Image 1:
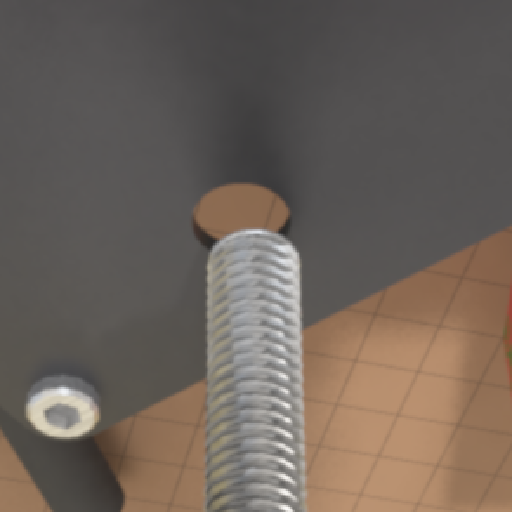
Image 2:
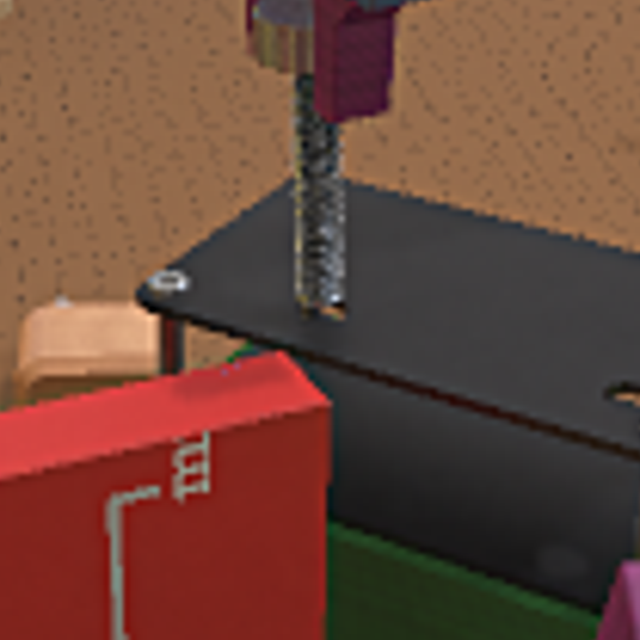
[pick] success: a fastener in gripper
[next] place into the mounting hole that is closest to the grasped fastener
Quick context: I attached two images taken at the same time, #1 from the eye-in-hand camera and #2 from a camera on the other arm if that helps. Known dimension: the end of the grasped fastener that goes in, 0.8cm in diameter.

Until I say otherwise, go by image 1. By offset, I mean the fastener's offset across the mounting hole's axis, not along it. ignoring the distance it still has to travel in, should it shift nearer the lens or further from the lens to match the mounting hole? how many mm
nearer the lens, 1 mm
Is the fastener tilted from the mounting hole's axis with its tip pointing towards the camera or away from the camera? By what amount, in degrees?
2° towards
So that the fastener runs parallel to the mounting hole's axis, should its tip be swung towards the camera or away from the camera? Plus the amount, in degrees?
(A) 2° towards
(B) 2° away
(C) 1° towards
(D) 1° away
B
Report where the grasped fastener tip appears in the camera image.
(253, 259)
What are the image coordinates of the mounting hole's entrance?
(241, 222)
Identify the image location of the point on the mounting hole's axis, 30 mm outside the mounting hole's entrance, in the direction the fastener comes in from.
(242, 487)
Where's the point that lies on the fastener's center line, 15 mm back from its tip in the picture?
(254, 391)
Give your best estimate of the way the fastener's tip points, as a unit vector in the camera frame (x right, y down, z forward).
[0.00, -0.78, 0.63]
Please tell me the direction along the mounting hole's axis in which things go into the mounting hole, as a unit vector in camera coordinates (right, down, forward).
[0.00, -0.76, 0.65]
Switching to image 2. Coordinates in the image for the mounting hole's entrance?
(323, 308)
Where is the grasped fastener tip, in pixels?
(319, 296)
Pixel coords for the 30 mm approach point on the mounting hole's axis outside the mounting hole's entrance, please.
(327, 148)
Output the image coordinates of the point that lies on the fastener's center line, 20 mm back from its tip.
(317, 190)
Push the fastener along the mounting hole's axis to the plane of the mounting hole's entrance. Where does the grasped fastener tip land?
(318, 312)
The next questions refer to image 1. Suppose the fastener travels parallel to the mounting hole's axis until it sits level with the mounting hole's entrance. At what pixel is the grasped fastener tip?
(253, 235)
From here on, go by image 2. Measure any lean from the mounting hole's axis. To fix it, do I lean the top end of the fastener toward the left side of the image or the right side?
Right side
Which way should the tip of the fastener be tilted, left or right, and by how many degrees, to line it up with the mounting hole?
Left, 2 degrees
